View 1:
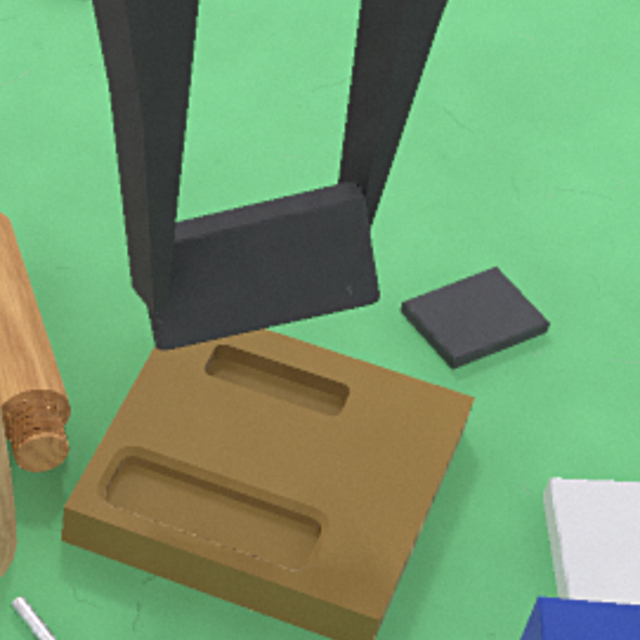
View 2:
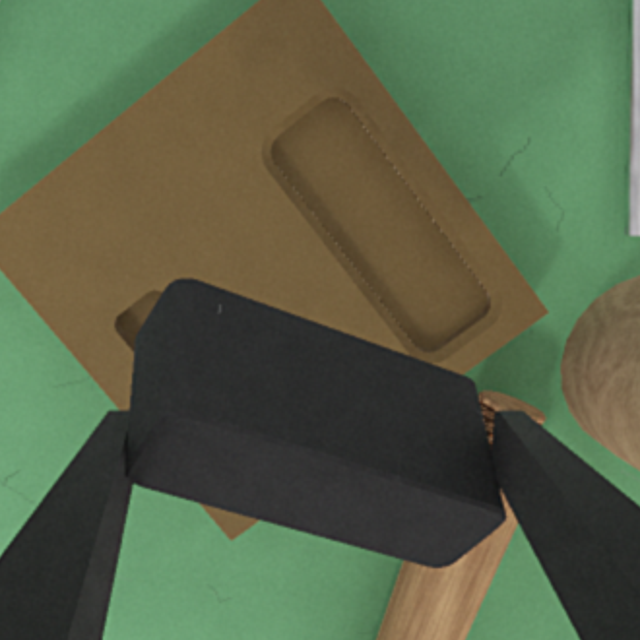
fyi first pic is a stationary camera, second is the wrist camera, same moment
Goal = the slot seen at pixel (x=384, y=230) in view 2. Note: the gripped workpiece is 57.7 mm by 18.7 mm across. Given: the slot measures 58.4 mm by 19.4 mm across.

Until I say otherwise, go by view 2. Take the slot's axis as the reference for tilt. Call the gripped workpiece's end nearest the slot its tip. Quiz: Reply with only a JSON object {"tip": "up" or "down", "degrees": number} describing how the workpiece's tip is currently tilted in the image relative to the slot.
{"tip": "up", "degrees": 32}
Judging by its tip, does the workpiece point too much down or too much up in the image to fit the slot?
up
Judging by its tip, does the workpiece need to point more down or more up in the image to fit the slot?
down
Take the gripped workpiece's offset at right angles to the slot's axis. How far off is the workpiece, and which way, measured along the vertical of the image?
15 mm toward the bottom
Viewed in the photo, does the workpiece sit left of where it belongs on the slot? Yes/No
Yes
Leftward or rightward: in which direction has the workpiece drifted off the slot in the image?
Leftward
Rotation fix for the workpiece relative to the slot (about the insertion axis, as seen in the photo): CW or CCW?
CW
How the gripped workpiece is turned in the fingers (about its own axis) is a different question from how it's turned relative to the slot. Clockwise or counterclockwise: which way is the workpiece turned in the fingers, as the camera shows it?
clockwise
